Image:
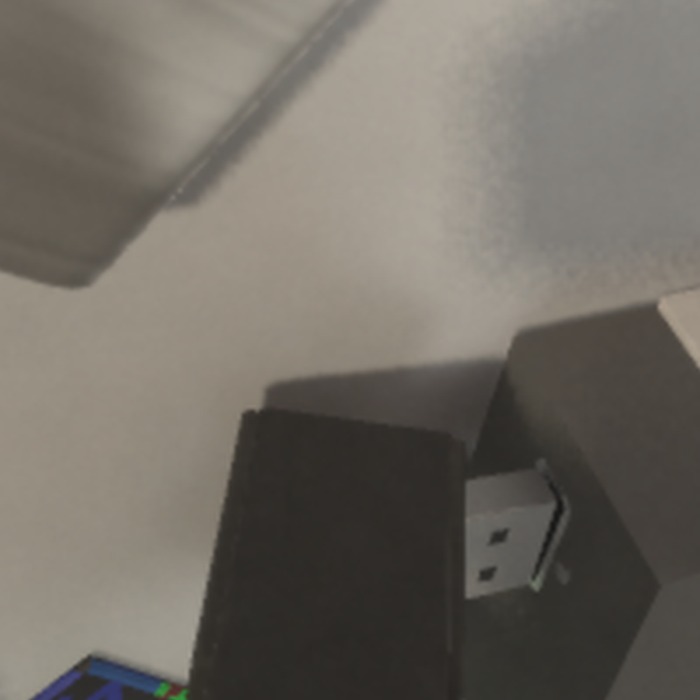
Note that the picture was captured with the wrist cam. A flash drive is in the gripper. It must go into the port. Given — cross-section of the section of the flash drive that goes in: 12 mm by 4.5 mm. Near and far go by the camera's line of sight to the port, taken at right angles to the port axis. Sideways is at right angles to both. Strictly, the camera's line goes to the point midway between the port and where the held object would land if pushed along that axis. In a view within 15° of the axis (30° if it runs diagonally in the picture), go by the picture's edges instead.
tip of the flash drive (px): [535, 525]
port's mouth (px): [538, 524]
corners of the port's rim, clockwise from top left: [543, 465], [566, 506], [534, 583], [513, 541]
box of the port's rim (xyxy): [513, 465, 566, 583]
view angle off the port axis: 63°

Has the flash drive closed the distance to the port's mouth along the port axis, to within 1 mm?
yes
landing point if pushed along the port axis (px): [538, 524]

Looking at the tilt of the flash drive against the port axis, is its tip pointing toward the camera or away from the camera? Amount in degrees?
toward, 1°

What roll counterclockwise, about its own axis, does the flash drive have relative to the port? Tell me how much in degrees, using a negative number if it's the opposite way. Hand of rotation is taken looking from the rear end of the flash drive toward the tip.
5

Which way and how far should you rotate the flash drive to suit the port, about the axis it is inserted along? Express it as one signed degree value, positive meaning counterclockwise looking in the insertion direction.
-5°

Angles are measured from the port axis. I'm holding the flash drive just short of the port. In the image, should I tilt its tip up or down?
Up
